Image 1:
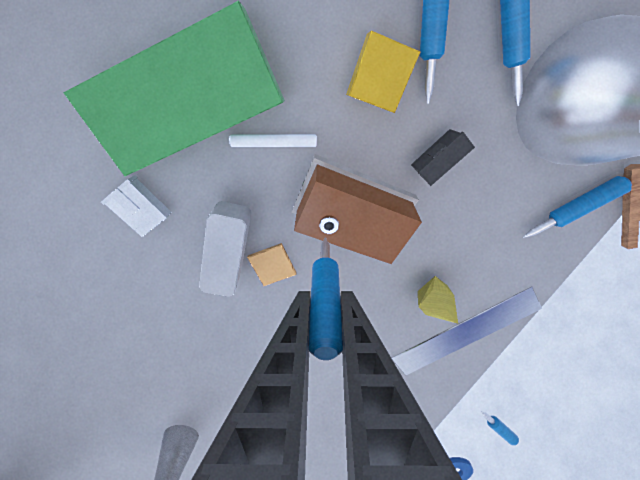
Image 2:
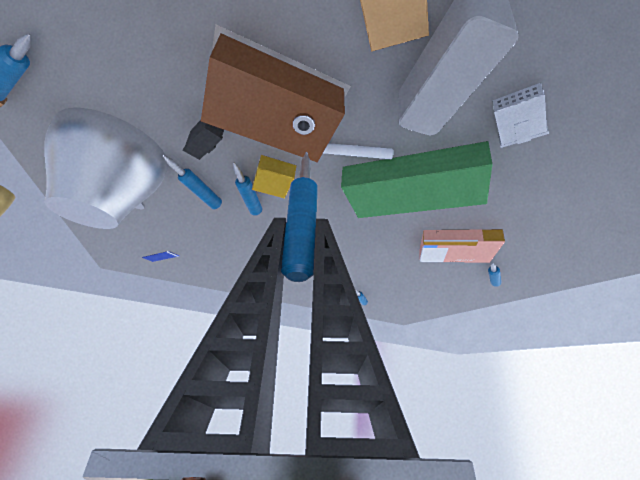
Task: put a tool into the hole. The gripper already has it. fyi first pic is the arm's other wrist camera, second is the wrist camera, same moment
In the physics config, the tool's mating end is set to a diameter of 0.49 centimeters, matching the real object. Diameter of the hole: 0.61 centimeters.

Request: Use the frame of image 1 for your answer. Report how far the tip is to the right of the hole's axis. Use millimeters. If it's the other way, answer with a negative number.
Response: -2
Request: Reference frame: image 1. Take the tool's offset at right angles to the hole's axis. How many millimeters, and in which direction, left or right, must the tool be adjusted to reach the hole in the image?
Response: 2 mm, right
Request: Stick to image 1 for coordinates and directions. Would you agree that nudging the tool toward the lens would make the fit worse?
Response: Yes
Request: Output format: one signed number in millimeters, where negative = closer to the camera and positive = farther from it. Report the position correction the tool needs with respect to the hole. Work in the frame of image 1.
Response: 3
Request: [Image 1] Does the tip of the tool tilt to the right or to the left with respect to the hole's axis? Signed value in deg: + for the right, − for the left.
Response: 0
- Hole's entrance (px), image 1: [329, 226]
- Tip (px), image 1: [325, 238]
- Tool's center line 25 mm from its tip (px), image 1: [325, 271]
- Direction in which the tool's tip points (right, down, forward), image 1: [0.01, -0.59, 0.81]
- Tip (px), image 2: [306, 152]
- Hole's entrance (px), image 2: [303, 125]
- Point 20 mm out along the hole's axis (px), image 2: [301, 153]
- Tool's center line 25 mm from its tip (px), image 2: [303, 191]
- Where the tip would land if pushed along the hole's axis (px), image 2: [308, 131]
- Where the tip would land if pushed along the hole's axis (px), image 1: [325, 221]
